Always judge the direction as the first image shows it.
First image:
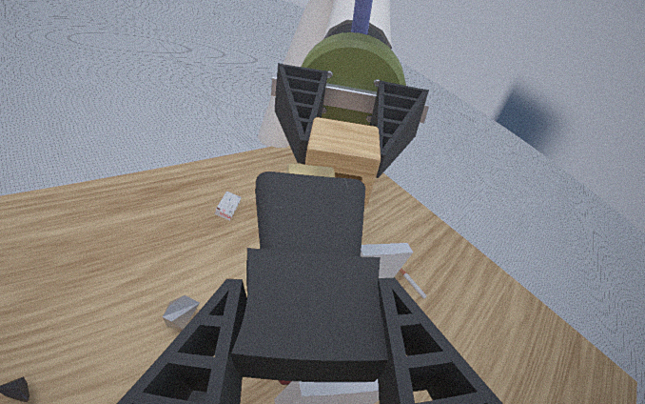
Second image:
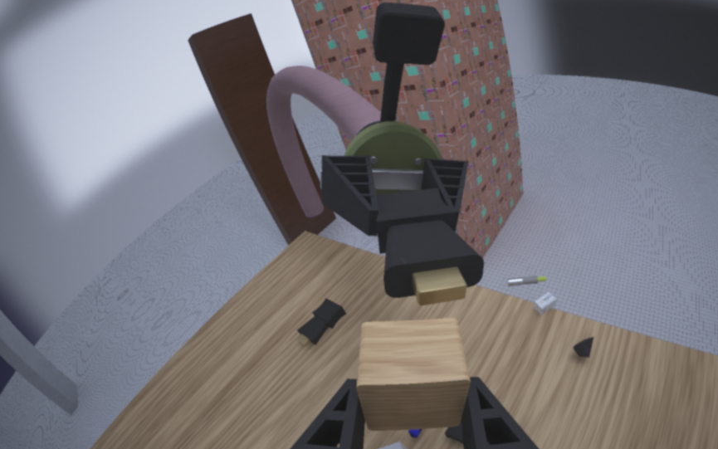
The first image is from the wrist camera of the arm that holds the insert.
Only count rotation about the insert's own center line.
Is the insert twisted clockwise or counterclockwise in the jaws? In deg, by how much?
clockwise, 8°
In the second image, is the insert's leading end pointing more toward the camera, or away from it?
toward
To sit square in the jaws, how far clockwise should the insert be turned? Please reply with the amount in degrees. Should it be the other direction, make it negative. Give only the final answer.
-8
